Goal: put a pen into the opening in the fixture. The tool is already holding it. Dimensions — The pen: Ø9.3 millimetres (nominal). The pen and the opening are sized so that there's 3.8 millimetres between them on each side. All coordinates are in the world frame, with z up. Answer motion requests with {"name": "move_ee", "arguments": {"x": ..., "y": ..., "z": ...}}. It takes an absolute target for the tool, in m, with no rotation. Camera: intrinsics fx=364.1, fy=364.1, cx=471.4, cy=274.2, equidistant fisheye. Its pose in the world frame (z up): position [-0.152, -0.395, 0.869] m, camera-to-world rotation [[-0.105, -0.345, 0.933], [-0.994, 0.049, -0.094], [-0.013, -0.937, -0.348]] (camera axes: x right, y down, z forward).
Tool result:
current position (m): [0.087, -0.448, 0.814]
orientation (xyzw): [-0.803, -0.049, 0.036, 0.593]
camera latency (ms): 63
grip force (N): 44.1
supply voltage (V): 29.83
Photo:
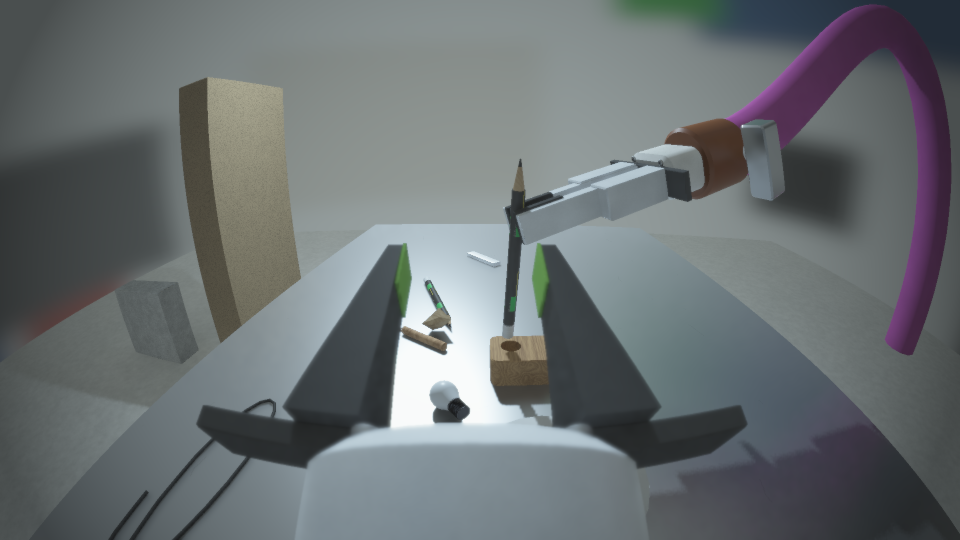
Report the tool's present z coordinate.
0.814
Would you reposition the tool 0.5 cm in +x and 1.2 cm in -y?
{"name": "move_ee", "arguments": {"x": 0.092, "y": -0.460, "z": 0.814}}
